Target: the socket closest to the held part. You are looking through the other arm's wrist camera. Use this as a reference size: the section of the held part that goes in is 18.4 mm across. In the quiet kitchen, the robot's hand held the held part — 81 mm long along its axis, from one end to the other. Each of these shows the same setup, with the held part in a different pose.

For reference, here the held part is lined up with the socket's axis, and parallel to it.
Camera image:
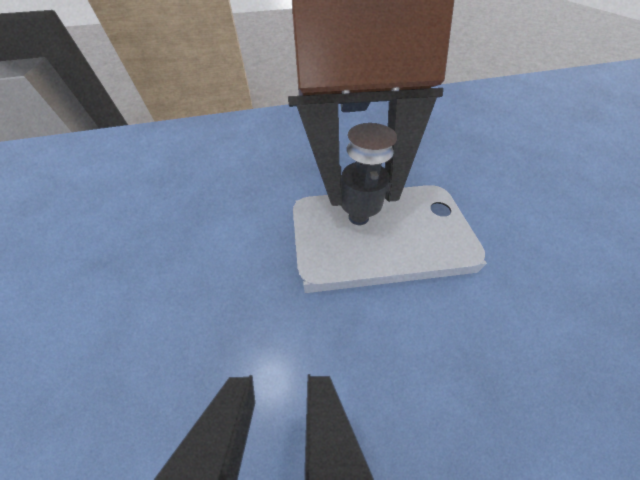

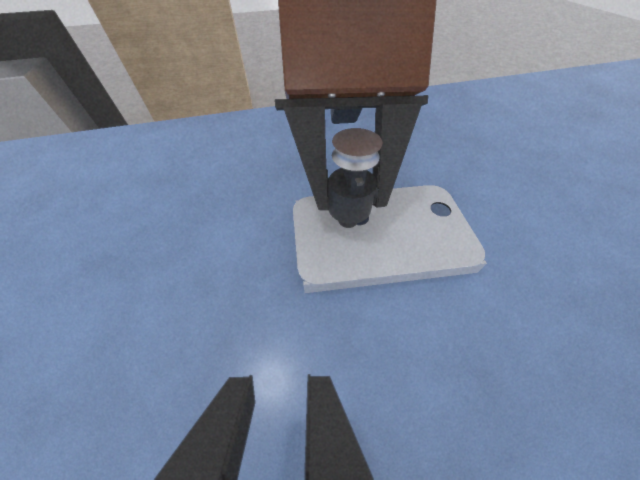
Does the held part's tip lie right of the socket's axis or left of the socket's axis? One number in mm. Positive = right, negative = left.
-9.5
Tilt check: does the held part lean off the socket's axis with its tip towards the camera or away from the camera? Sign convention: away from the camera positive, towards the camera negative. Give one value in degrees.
0
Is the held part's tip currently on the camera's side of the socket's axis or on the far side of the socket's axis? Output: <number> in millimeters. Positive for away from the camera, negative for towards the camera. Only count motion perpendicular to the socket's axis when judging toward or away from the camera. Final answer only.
-8.1
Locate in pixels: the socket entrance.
(358, 217)
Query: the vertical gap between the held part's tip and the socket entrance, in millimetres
2.5 mm

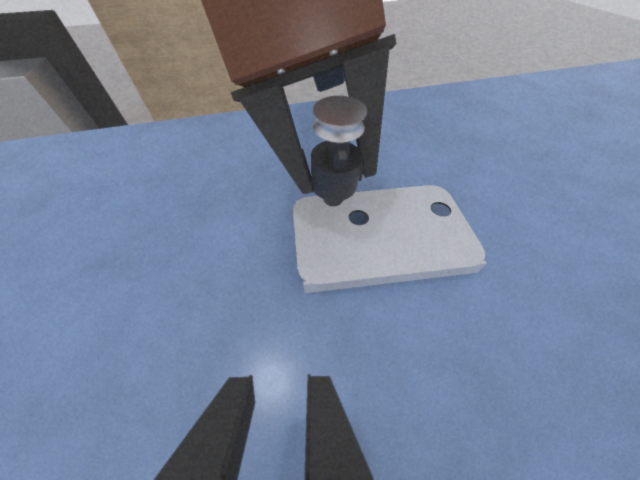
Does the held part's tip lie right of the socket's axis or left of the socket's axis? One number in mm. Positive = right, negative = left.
-24.8
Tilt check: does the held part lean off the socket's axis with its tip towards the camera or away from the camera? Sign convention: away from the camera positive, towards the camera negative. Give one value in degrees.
4
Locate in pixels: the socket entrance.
(358, 217)
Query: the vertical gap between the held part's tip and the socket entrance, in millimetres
22.2 mm

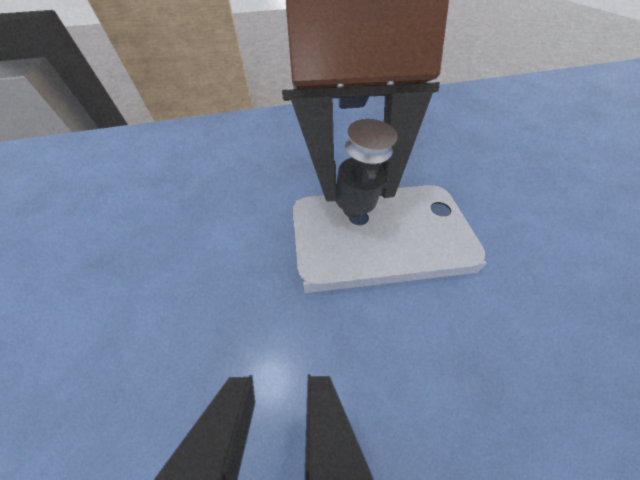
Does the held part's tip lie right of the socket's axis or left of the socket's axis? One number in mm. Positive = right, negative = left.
-6.7
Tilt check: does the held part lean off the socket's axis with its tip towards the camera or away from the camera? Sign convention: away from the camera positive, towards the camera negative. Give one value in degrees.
3
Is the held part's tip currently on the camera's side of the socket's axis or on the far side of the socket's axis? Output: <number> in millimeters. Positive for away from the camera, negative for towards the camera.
1.4
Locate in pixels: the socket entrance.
(358, 217)
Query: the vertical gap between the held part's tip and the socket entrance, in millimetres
6.5 mm
